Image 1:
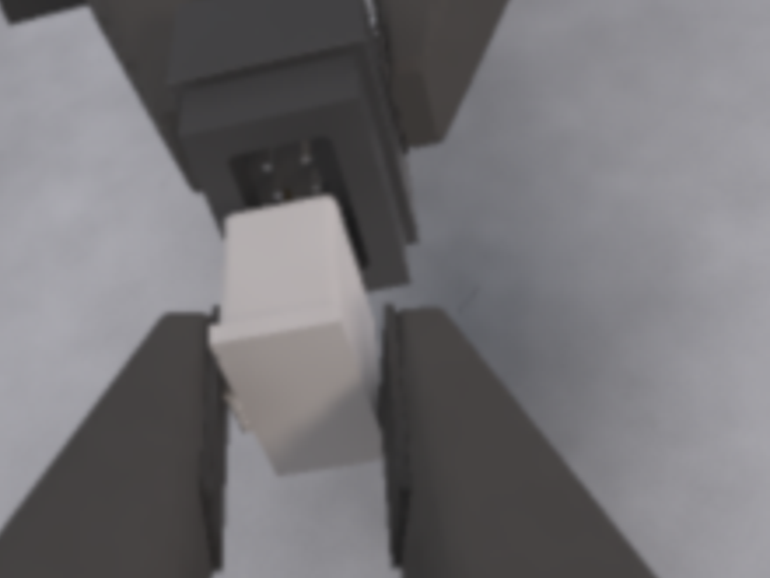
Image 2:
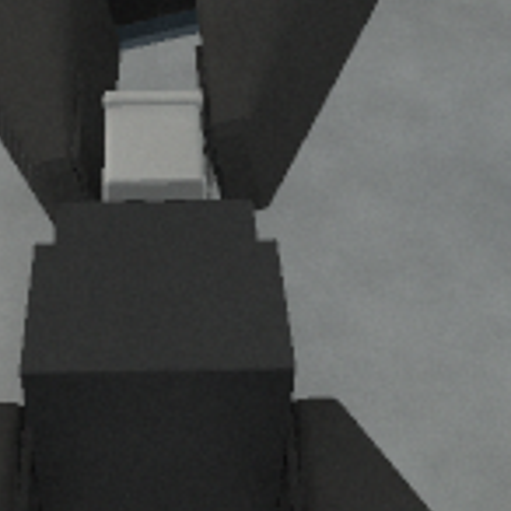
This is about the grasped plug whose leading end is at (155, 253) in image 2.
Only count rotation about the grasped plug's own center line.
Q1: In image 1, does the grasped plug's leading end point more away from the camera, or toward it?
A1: away
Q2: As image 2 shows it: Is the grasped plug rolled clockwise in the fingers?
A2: yes
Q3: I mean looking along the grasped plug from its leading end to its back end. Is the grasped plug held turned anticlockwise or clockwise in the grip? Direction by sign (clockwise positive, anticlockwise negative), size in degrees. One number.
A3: 13.8
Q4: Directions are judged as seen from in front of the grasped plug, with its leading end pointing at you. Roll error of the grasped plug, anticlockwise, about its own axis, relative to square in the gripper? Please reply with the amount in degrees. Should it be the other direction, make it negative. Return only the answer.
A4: -13.8
